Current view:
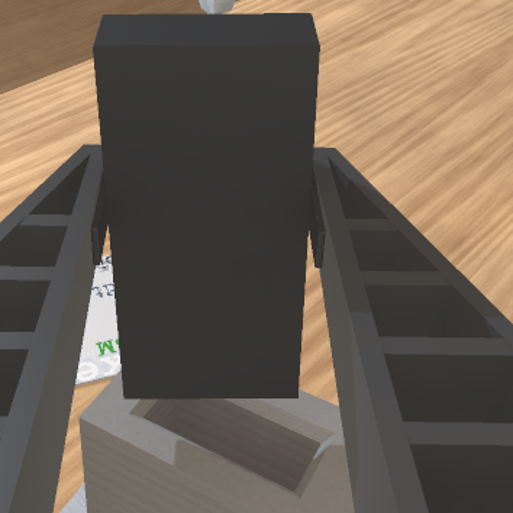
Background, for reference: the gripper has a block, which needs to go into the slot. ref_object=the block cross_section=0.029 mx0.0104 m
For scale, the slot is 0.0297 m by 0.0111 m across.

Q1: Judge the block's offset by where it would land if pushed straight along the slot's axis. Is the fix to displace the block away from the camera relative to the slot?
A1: No

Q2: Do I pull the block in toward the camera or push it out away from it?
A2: Pull it in toward the camera, 2.2 mm.

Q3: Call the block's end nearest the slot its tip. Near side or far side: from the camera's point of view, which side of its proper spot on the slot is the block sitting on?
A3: Far side

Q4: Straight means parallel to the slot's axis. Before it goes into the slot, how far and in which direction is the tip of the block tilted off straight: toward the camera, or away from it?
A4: 1.7° away from the camera

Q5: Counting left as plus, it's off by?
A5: 3.7 mm

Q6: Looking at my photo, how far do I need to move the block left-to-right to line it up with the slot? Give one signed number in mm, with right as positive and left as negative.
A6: +3.7 mm

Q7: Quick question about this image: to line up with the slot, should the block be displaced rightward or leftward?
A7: It should be displaced rightward.

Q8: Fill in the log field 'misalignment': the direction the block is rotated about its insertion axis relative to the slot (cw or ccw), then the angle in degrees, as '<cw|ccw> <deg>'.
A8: ccw 29.7
